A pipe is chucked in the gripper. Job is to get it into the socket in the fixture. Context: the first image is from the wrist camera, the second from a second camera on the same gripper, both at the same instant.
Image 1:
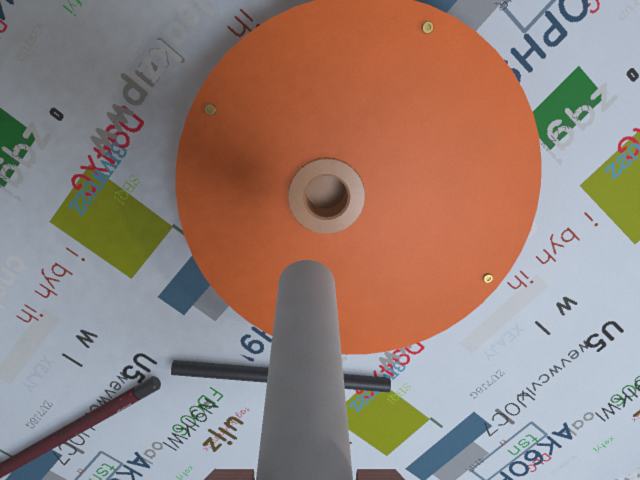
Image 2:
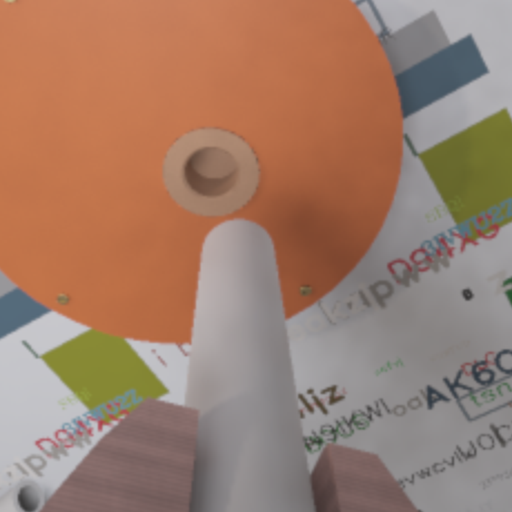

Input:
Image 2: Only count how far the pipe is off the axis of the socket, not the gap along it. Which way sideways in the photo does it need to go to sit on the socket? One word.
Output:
left
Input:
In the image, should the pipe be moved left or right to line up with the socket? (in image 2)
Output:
Left
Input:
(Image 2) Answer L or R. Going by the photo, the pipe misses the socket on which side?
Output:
R
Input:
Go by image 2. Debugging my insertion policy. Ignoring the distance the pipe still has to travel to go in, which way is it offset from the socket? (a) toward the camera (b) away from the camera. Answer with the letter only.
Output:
a
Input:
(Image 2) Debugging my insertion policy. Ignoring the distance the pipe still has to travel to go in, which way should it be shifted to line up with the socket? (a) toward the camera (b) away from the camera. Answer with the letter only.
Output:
b
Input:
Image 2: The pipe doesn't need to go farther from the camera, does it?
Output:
Yes, it does.
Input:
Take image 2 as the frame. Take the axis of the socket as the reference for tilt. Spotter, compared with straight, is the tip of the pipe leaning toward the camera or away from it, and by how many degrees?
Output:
Away from the camera, 8°
